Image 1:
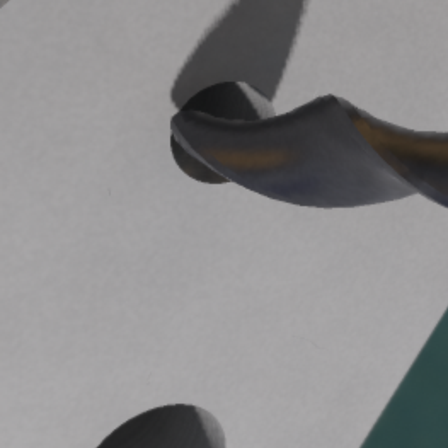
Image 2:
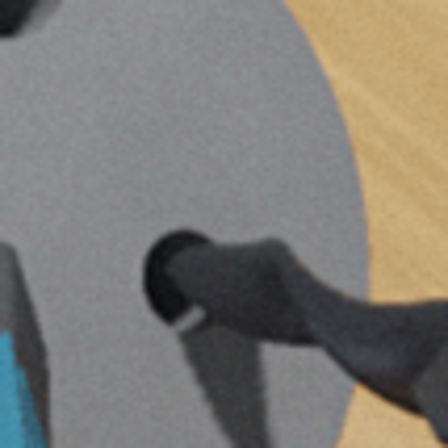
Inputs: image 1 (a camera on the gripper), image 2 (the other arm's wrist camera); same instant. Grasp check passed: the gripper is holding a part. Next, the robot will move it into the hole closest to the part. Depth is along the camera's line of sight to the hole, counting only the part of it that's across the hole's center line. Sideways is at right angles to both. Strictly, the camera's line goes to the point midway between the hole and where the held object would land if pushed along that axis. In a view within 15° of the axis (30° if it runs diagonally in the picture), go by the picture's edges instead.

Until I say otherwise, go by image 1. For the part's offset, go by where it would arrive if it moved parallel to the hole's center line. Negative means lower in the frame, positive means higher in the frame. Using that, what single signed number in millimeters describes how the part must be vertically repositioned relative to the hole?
+1.6 mm
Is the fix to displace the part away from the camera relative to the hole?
Yes
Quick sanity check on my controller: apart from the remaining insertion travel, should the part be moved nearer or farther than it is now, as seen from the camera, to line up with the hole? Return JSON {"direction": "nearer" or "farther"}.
{"direction": "farther"}
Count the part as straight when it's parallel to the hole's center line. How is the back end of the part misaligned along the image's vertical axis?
Tilted up
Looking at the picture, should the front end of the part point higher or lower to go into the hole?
higher
